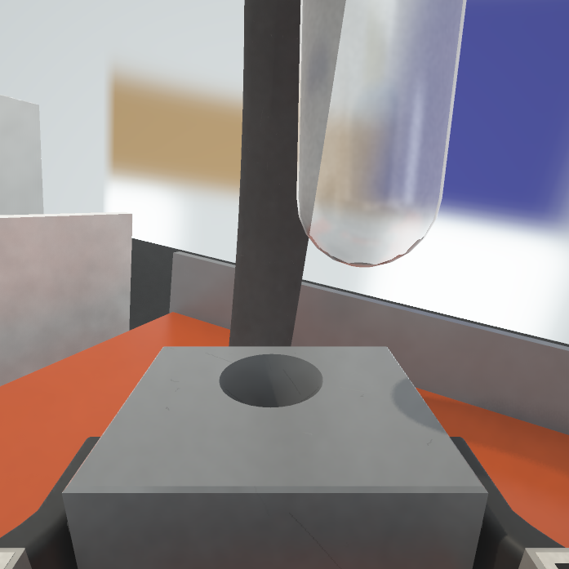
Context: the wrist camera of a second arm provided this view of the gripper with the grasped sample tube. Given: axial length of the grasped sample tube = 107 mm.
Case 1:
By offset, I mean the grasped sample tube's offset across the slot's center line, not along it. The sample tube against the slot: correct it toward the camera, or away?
away
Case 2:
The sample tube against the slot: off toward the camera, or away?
toward the camera
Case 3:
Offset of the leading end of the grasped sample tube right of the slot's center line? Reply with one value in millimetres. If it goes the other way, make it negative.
16.1
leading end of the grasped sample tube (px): (361, 264)
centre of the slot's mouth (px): (271, 377)
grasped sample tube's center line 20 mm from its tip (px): (370, 130)
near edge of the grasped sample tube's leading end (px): (363, 267)
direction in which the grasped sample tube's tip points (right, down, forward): [-0.01, 0.96, 0.26]
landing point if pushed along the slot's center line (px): (350, 414)
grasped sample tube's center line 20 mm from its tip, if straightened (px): (370, 130)
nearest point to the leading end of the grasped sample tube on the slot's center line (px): (270, 250)
